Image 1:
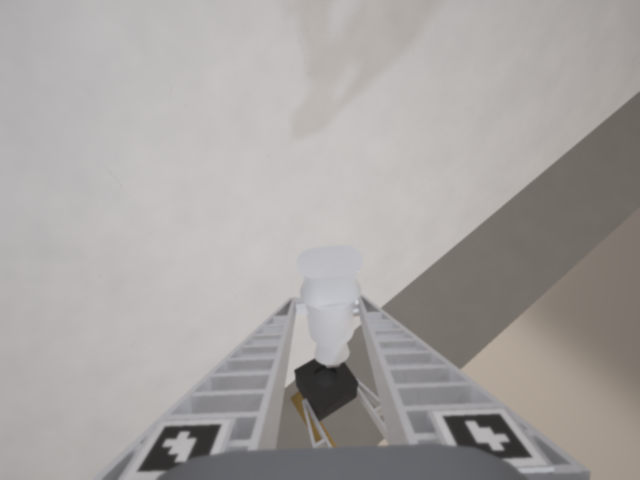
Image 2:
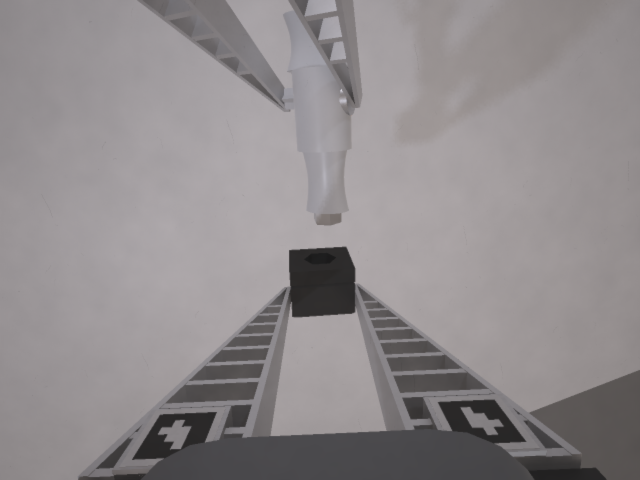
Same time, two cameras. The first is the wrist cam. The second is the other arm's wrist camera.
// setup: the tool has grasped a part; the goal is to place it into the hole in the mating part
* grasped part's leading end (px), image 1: [331, 358]
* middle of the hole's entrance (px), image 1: [325, 375]
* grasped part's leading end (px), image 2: [327, 221]
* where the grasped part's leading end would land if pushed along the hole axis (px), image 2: [328, 258]
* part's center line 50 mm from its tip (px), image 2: [322, 106]
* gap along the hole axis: 18.2 mm
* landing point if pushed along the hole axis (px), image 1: [331, 372]
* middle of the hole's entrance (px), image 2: [320, 258]

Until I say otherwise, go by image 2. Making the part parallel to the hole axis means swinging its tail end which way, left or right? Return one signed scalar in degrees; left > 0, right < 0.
-1
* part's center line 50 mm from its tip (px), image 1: [330, 307]
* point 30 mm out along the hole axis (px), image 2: [317, 196]
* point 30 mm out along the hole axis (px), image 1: [325, 351]
